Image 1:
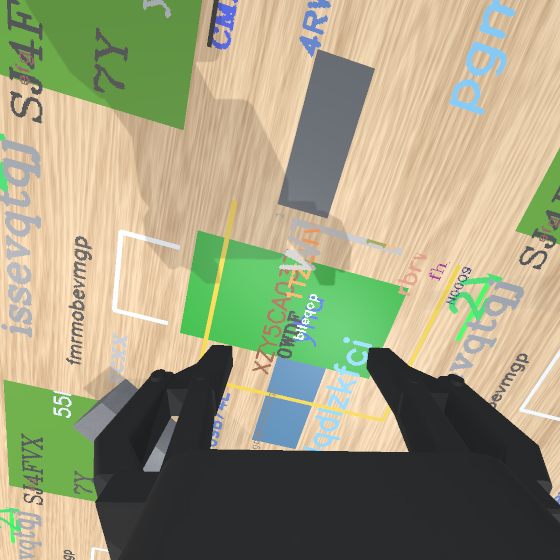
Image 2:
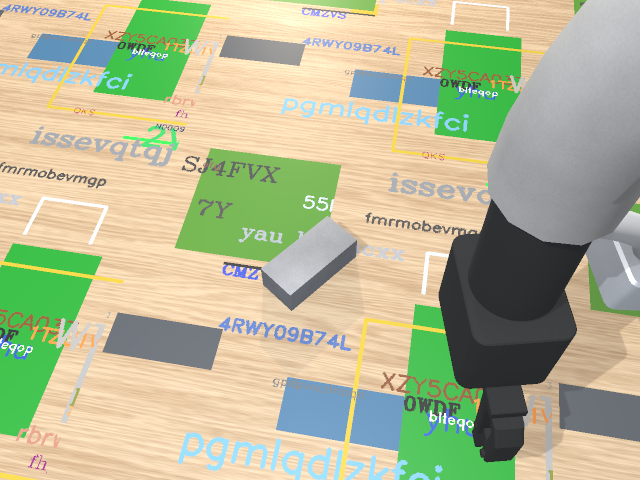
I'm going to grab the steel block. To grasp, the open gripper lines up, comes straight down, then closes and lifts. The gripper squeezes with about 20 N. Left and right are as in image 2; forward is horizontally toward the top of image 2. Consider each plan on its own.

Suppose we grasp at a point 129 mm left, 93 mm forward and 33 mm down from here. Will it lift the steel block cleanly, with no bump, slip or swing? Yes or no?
No

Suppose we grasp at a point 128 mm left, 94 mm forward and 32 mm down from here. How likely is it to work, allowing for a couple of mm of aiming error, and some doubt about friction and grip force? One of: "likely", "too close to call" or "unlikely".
unlikely

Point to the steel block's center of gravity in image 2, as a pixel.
(309, 262)

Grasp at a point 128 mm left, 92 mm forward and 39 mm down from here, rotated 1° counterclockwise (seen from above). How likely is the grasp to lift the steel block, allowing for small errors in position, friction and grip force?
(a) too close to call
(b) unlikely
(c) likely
b

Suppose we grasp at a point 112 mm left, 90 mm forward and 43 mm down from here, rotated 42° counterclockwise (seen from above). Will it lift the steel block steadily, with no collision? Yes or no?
Yes

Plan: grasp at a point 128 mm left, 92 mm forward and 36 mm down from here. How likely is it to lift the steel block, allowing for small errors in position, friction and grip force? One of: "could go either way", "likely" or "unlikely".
unlikely

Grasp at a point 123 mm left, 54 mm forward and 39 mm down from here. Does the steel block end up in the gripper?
No

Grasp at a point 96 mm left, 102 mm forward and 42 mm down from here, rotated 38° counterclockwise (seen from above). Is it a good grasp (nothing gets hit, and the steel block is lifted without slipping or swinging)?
Yes.

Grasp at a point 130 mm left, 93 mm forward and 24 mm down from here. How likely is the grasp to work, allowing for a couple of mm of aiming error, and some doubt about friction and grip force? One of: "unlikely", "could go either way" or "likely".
unlikely

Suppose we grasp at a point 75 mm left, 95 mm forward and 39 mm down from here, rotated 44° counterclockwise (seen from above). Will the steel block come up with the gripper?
No.
